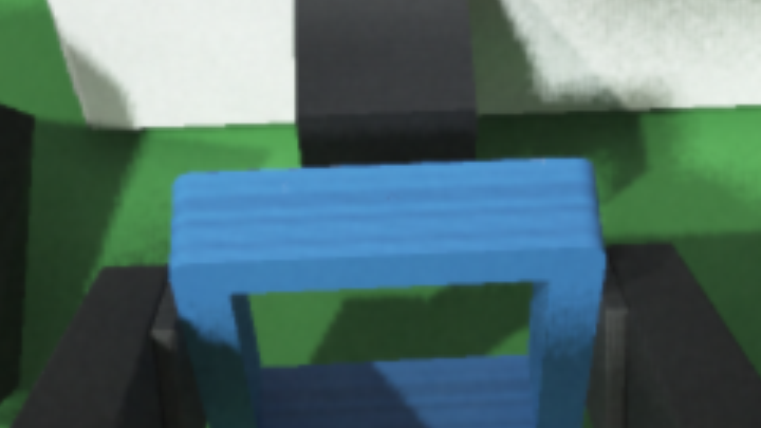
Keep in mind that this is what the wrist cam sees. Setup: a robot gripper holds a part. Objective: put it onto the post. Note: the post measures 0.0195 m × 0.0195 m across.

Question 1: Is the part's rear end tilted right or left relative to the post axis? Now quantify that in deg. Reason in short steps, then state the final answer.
Leading end at (391, 284)
10 mm back along its center line: (395, 366)
If it were straight, that would be at (395, 366)
The difference has a component of 0.0 px left
At about 10.01 px/mm, that's 0.0 / 10.01 = 0.0 mm
Its rear end leans asin(0.0 / 10) = 0° that way
=> 0°
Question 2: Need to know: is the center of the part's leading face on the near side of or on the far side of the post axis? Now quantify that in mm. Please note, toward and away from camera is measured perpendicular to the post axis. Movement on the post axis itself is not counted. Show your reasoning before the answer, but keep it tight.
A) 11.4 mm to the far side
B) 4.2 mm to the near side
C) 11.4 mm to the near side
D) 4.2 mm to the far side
Leading end at (391, 284), post at (389, 170)
Gap along the axis ≈ 18.5 mm
Pushed straight on, it lands at (385, 146)
Its miss has a component of 24.1 px to the near side
Scale that way ≈ 5.79 px/mm
Offset = 24.1 / 5.79 = 4.2 mm
=> B
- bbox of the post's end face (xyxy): [294, 109, 477, 226]
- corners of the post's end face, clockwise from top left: (294, 116), (477, 109), (474, 219), (308, 226)
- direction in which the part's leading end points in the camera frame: [-0.07, -0.85, 0.52]
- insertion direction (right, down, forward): [-0.07, -0.85, 0.52]
